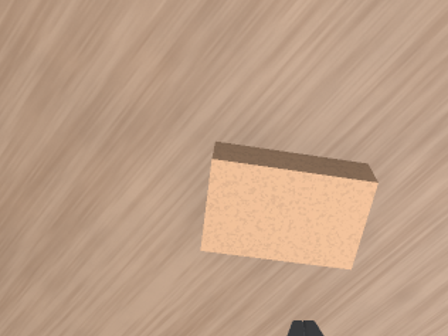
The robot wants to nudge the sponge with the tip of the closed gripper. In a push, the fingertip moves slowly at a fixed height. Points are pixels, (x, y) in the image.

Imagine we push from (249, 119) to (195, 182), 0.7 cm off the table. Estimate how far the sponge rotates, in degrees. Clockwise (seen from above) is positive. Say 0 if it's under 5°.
-25
